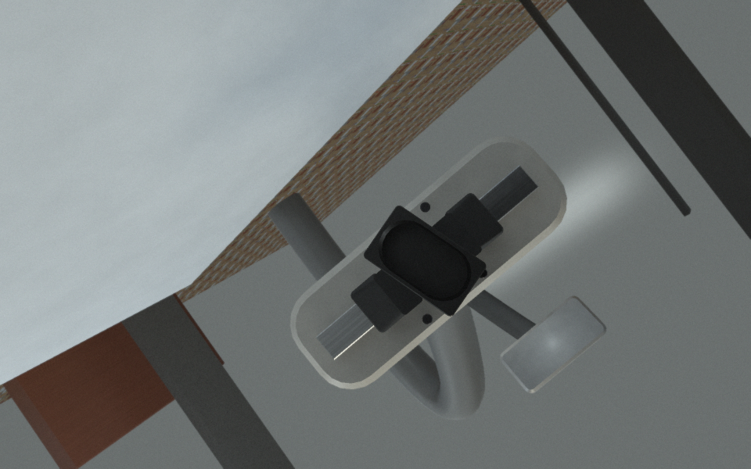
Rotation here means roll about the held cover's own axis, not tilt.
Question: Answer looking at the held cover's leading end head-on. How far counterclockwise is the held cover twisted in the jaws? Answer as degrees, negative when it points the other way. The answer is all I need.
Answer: 15

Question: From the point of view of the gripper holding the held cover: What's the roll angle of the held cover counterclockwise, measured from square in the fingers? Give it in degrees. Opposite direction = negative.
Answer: -15

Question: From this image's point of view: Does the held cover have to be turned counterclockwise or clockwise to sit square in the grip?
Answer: Clockwise
